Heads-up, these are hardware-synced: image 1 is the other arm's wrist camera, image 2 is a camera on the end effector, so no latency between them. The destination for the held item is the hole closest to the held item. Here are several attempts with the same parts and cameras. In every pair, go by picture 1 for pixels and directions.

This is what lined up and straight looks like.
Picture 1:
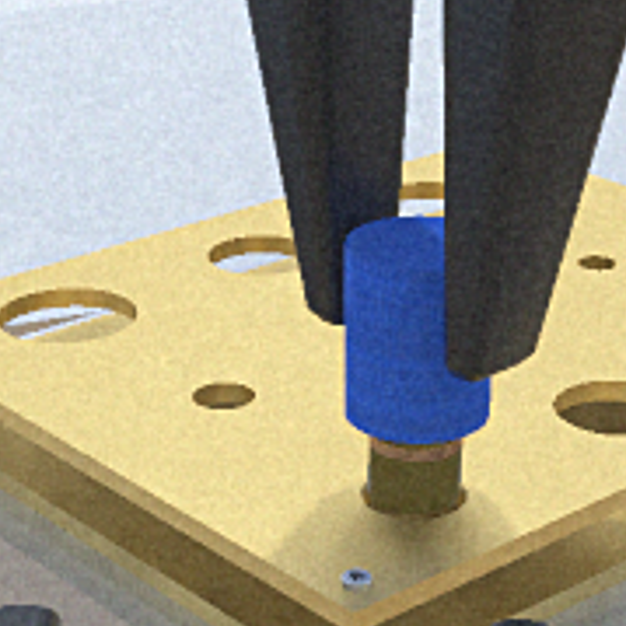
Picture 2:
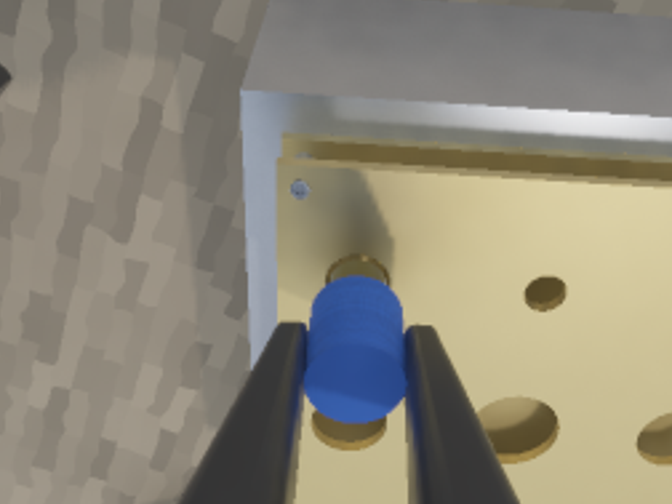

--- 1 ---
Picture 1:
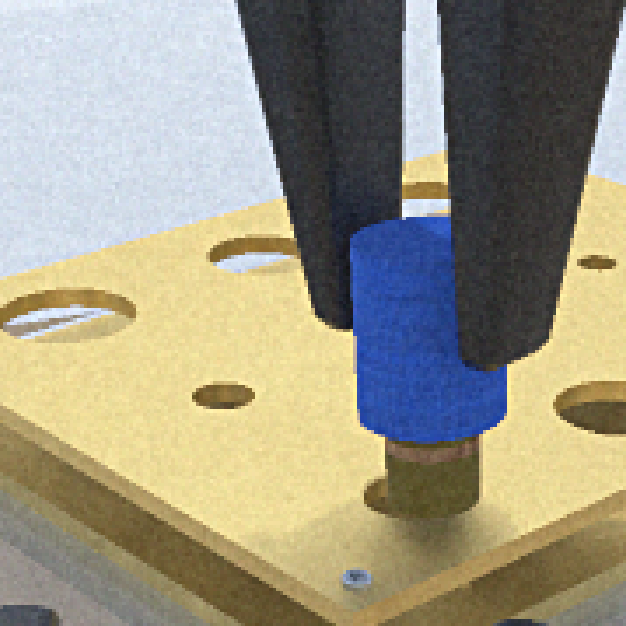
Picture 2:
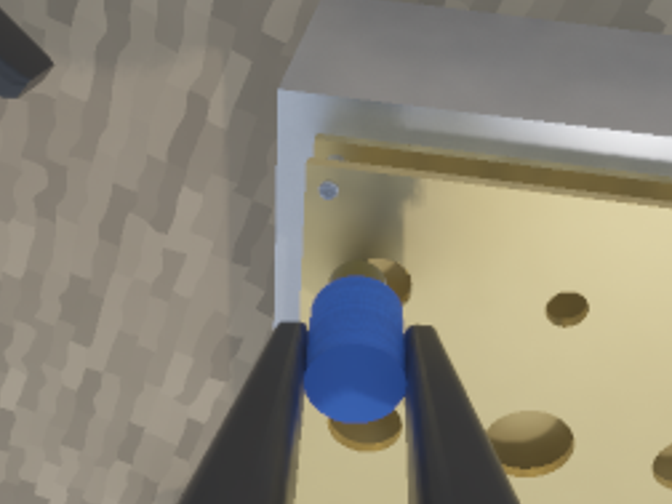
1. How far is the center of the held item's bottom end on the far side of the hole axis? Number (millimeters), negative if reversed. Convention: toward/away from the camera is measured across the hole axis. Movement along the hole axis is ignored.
-4.8
